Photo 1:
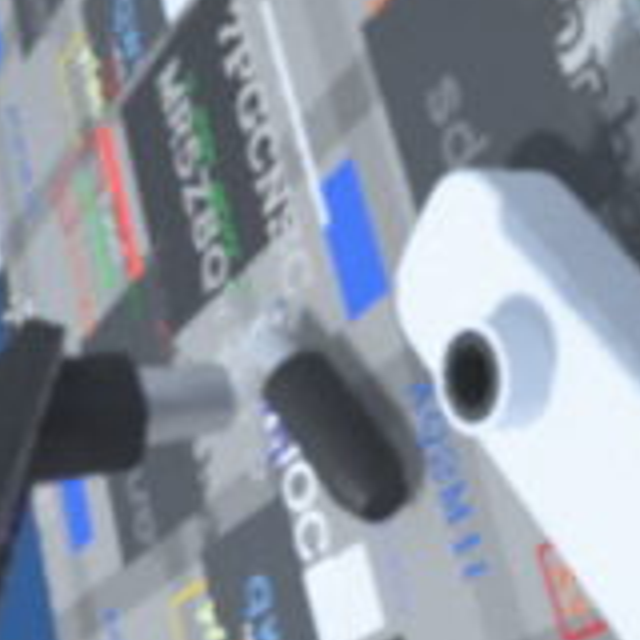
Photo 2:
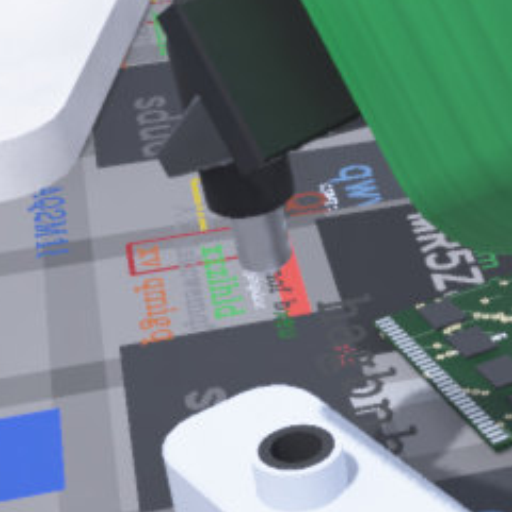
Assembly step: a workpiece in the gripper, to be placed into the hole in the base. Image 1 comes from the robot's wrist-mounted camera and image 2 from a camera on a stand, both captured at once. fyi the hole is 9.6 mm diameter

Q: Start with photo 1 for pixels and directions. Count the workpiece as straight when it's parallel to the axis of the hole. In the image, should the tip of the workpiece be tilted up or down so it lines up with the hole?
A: down
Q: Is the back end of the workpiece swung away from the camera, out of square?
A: Yes
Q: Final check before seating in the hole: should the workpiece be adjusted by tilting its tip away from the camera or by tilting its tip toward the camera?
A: It should be adjusted by tilting its tip 3° away from the camera.
